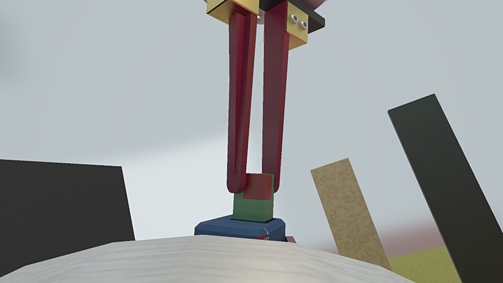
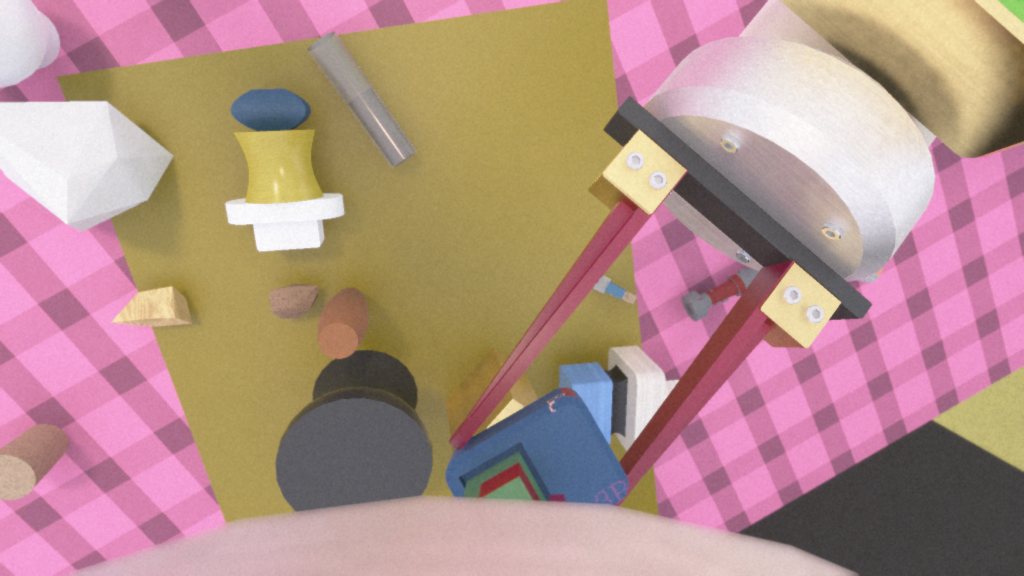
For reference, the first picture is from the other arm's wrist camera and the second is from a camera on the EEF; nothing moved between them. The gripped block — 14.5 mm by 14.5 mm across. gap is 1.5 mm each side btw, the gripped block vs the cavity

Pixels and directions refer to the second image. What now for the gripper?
It's lined up and straight, so guide it straight in.
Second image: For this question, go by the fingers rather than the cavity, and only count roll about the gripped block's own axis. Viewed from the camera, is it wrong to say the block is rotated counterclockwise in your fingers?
No
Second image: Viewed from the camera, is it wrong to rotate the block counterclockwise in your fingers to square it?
Yes
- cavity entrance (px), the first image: (253, 219)
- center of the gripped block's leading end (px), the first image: (253, 218)
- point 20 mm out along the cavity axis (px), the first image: (255, 174)
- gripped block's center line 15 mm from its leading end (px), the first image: (254, 185)
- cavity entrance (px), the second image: (507, 491)
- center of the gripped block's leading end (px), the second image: (507, 492)
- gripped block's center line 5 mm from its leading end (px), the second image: (507, 499)
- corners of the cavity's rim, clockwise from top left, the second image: (458, 477), (520, 441), (556, 504), (493, 540)
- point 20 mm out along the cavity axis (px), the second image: (505, 522)
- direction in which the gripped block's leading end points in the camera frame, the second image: [0.01, 0.02, 1.00]
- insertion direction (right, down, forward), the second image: [0.01, 0.02, 1.00]
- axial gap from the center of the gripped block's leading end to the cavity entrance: 0 mm
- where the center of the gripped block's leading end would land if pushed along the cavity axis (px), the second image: (507, 491)
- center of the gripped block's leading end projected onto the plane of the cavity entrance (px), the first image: (253, 219)
